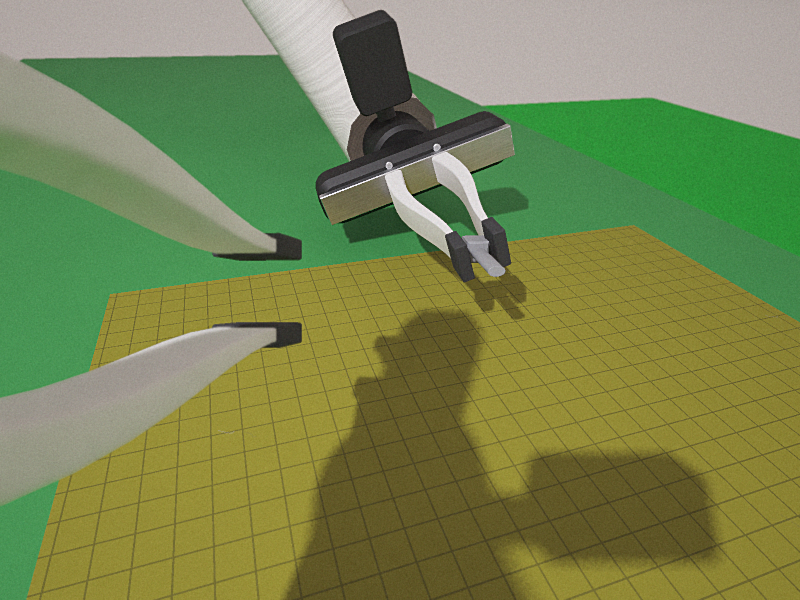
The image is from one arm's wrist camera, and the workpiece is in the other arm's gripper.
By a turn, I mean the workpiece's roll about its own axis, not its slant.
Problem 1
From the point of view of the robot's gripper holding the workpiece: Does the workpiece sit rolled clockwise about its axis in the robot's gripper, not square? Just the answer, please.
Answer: no
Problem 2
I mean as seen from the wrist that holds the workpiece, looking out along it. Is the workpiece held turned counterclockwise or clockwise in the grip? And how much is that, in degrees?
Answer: counterclockwise, 19°
